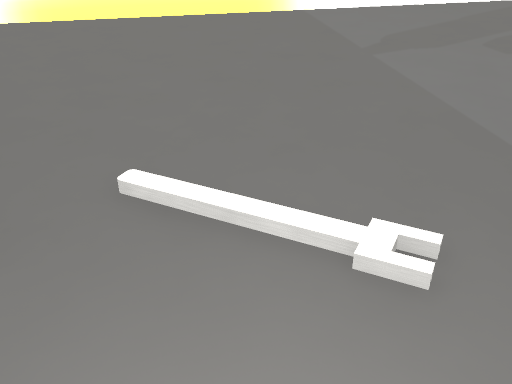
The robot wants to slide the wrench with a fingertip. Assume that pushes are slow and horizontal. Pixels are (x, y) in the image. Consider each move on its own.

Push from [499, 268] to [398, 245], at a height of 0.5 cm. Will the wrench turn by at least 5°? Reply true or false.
false

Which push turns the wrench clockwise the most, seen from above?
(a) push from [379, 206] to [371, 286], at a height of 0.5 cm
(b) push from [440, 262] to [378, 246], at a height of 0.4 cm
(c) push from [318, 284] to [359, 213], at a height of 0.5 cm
(a)

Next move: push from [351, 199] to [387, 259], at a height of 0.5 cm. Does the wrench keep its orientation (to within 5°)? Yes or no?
No

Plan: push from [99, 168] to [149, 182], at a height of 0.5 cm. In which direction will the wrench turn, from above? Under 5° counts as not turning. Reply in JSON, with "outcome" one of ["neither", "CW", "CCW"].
{"outcome": "neither"}

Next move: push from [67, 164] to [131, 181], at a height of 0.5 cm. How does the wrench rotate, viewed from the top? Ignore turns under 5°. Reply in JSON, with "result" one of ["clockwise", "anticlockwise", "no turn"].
{"result": "no turn"}
